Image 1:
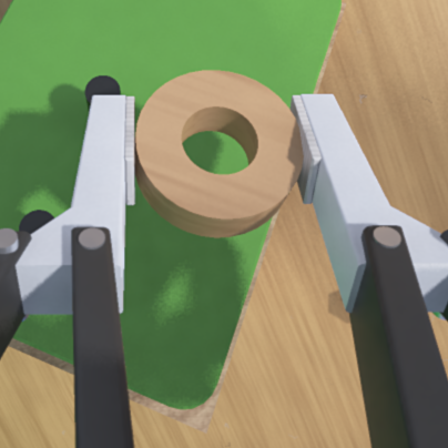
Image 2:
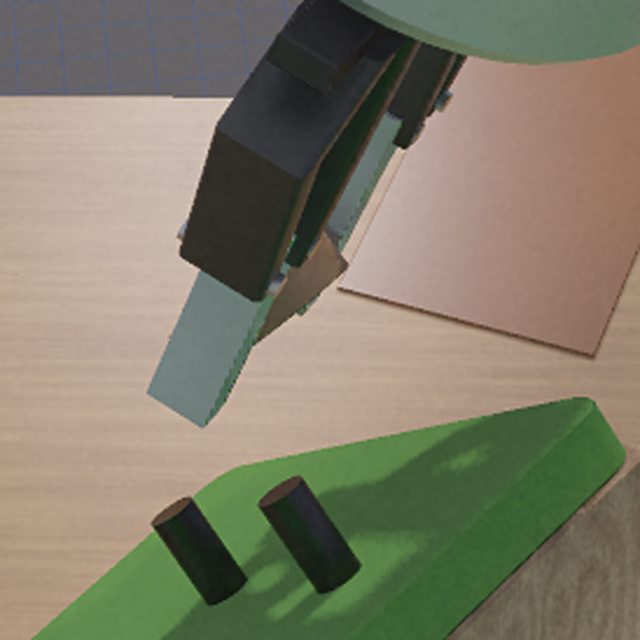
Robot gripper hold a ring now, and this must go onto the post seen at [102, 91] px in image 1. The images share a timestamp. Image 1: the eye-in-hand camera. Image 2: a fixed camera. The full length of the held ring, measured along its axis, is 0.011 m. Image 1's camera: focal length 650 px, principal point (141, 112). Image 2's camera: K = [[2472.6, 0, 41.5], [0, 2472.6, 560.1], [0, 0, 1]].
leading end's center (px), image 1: (212, 162)
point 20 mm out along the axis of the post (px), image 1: (98, 56)
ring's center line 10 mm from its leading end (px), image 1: (219, 141)
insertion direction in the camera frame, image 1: [0.00, 0.39, 0.92]
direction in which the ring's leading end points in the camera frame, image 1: [-0.06, 0.52, 0.85]
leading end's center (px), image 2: (275, 322)
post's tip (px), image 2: (171, 510)
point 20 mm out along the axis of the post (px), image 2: (115, 430)
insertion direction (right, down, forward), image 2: [0.57, 0.80, 0.22]
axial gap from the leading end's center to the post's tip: 18.8 mm
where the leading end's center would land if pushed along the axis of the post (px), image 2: (327, 399)
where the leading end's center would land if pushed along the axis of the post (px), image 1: (205, 186)

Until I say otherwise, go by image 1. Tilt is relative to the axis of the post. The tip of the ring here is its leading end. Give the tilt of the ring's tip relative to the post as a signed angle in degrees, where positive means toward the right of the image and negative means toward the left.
-3°

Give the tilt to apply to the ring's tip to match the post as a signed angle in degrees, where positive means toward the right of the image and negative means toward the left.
+3°

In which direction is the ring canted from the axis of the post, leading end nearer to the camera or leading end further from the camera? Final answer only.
nearer

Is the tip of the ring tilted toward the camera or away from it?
toward

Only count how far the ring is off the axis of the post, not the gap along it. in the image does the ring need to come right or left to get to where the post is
left

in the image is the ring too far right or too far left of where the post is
too far right

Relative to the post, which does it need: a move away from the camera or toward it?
away

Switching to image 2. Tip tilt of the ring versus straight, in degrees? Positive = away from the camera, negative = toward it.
-8°

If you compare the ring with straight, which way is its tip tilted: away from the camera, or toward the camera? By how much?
Toward the camera, 8 degrees
